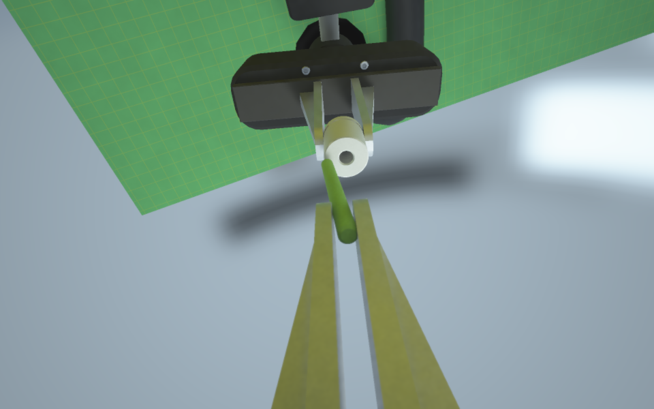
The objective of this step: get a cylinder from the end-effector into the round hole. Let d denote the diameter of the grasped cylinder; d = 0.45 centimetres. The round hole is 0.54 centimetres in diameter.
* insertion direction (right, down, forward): [-0.02, -0.55, 0.83]
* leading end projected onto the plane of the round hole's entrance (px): [327, 163]

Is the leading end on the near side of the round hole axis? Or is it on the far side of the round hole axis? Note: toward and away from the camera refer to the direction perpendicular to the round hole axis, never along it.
far side

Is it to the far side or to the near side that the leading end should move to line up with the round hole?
near side
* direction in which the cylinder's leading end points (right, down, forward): [-0.07, -0.35, 0.94]
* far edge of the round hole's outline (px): [346, 164]

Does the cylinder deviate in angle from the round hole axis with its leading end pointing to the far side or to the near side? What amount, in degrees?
13° to the far side

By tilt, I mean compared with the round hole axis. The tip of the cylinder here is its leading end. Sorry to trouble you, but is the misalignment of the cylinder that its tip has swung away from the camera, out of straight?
Yes
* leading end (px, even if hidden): [327, 164]

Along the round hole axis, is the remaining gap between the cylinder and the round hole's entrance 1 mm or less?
yes
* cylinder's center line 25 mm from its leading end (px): [332, 182]
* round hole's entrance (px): [346, 157]
